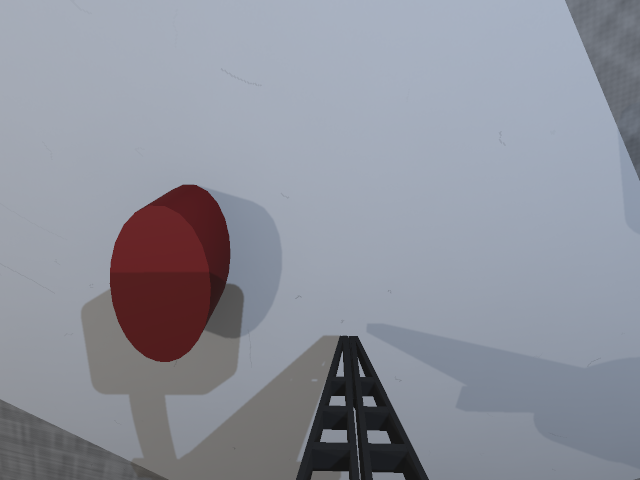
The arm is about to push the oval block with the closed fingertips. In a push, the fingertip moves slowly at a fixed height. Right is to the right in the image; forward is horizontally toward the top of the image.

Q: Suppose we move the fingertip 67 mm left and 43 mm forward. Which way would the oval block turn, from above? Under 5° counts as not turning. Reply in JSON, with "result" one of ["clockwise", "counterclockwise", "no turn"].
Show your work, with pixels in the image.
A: The push goes from (348, 340) to (187, 260).
In the image, it goes mostly left.
The center of mass is at (175, 277).
The push's line passes above the center of mass.
Pushing left, above the center of mass, turns it counterclockwise.
Answer: {"result": "counterclockwise"}

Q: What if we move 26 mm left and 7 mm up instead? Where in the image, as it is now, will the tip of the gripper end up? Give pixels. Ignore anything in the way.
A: (292, 351)
